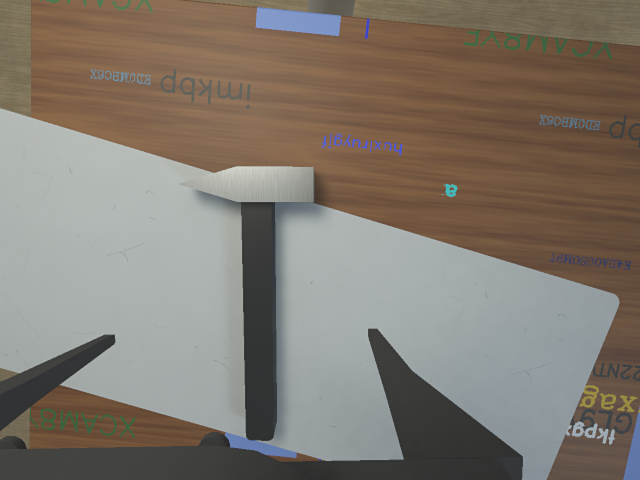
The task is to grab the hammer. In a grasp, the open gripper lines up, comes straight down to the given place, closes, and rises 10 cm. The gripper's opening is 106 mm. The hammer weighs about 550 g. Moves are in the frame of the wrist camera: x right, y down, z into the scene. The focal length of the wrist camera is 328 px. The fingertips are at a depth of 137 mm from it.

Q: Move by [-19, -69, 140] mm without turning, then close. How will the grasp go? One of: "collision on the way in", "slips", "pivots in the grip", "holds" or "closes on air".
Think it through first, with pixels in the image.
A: Open fingertips: [195, 206] and [321, 203]
Their height above the table: 9 mm
Way in: clear.
The fingers overlap it by 18 mm from their tips.
Width at the pads: 58 mm
Once gripped, the pads press on it head-on.
Weight: about 550 g
Center of mass: [261, 201], 18 mm horizontally from the middle of where it's gripped
The pads can hold that.
Answer: holds

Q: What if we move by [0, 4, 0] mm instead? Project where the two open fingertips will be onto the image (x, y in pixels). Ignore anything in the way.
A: [115, 346] and [368, 341]

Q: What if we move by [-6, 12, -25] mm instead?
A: [51, 394] and [360, 387]

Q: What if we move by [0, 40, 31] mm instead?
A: [152, 398] and [359, 394]

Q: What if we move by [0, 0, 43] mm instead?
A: [164, 314] and [356, 310]

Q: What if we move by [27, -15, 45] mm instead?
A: [213, 286] and [404, 281]

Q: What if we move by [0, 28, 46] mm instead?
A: [166, 364] and [356, 360]

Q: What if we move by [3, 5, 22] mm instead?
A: [150, 335] and [368, 330]
